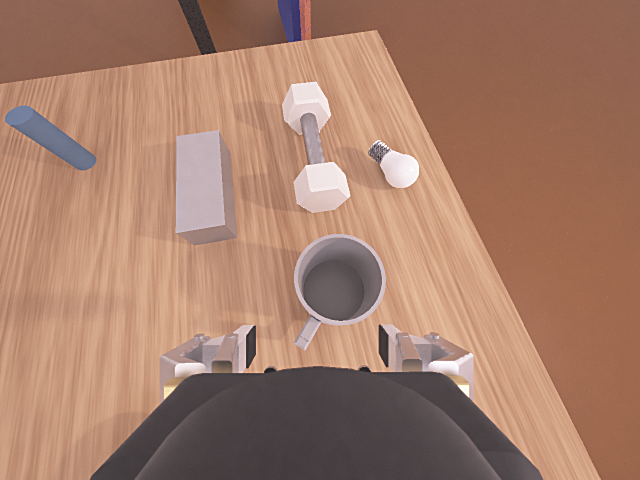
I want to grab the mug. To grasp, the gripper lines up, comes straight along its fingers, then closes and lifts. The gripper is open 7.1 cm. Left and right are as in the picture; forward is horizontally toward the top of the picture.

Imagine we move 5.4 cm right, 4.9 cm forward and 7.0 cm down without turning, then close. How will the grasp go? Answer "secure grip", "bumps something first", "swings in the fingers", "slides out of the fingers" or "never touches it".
secure grip

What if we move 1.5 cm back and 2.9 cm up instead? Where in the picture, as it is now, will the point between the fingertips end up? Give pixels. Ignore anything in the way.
(317, 380)

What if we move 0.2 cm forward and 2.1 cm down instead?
(317, 334)
